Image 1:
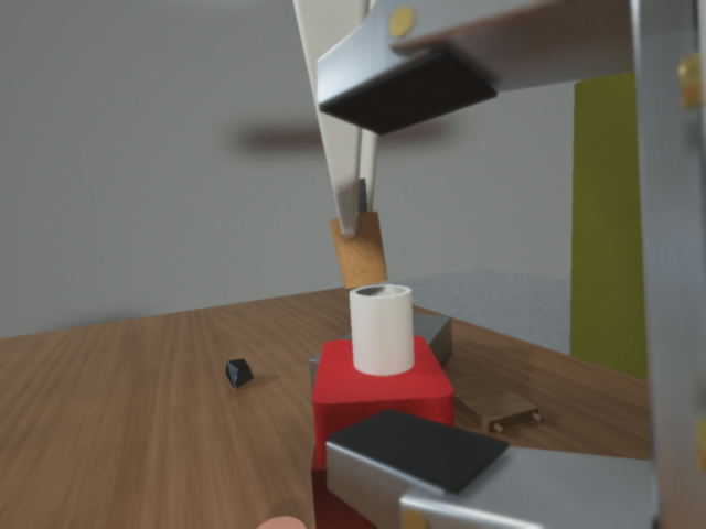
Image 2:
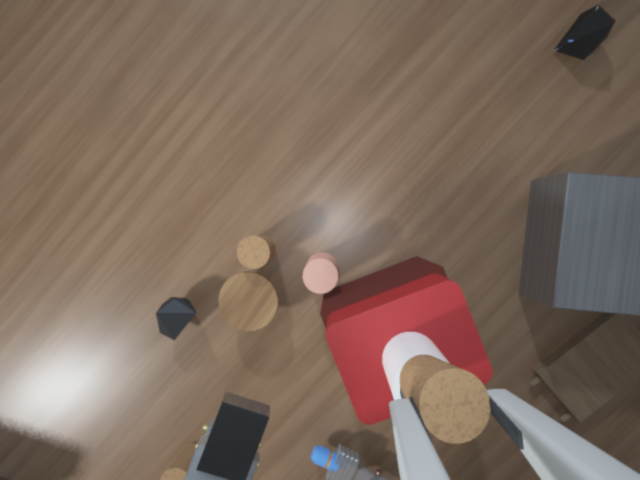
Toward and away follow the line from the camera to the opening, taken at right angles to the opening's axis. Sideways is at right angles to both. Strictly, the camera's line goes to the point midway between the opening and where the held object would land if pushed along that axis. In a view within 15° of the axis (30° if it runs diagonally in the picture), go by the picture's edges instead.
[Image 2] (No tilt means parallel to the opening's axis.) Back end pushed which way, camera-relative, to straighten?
Away from the camera.
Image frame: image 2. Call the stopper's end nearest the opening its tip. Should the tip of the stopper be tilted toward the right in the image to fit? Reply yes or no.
yes
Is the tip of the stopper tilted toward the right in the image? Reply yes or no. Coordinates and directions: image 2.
no
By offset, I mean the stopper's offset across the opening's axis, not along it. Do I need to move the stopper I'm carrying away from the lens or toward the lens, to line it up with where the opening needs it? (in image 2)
I need to move it away from the lens.
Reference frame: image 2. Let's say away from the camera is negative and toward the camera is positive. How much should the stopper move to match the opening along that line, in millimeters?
-5.4 mm
